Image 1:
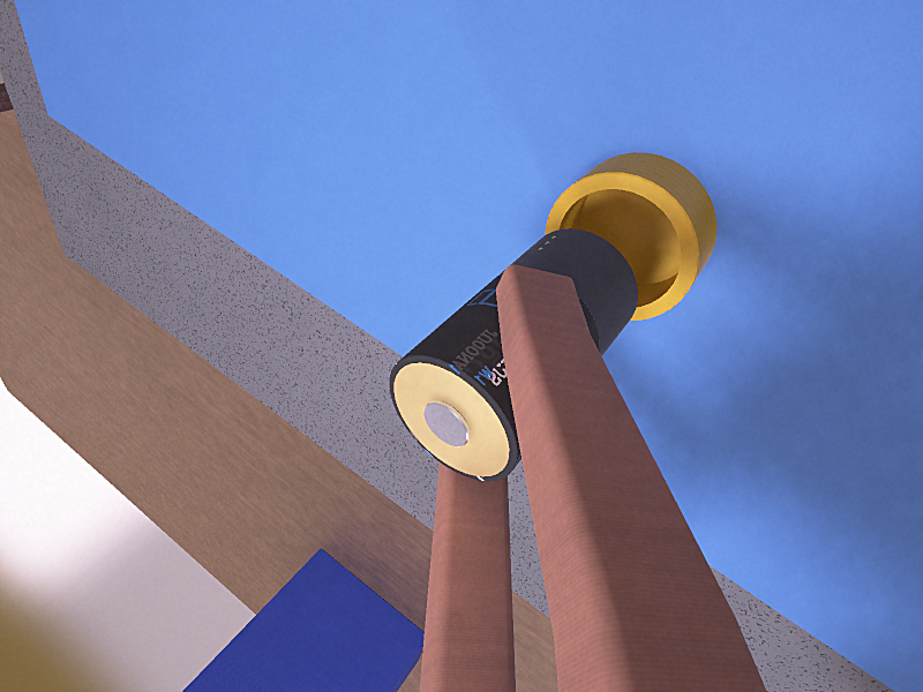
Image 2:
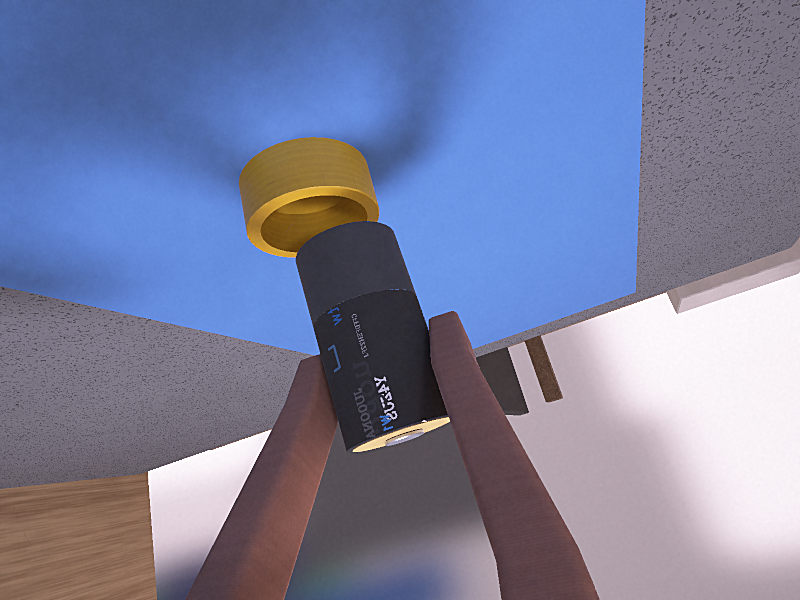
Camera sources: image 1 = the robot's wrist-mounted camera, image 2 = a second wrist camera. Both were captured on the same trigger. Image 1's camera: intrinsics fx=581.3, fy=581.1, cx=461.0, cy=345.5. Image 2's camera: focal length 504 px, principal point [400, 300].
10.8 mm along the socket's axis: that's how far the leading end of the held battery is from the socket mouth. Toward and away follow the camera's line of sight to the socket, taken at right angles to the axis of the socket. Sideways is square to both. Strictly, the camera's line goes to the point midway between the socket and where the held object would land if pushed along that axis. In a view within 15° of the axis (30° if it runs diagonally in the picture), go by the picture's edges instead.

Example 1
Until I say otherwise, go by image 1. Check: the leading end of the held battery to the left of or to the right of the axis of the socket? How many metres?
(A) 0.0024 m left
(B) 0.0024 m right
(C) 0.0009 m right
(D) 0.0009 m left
D
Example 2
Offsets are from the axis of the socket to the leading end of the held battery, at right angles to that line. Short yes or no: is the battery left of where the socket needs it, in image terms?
Yes
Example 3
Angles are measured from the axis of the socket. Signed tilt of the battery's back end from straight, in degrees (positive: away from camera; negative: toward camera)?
+4°
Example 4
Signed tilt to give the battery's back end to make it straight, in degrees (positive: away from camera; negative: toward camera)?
-4°
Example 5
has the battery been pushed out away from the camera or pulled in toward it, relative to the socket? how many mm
pushed out away from the camera, 8.0 mm
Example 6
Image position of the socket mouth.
[615, 251]
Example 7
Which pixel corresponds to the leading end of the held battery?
[580, 284]
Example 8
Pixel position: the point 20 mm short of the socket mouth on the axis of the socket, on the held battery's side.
[586, 283]
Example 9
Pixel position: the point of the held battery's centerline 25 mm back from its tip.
[534, 331]
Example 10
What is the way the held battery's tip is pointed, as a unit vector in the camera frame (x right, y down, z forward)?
[0.58, -0.54, 0.62]
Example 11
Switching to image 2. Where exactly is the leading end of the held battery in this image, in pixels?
[346, 249]
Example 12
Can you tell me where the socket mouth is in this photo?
[315, 226]
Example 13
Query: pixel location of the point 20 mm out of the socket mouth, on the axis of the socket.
[327, 280]
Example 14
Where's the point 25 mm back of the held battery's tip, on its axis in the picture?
[367, 319]
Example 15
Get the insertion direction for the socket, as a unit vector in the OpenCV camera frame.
[-0.24, -0.91, 0.34]
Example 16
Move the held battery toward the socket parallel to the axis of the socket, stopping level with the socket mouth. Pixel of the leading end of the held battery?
[339, 220]
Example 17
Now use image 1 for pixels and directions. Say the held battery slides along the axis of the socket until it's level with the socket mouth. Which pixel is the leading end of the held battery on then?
[596, 267]
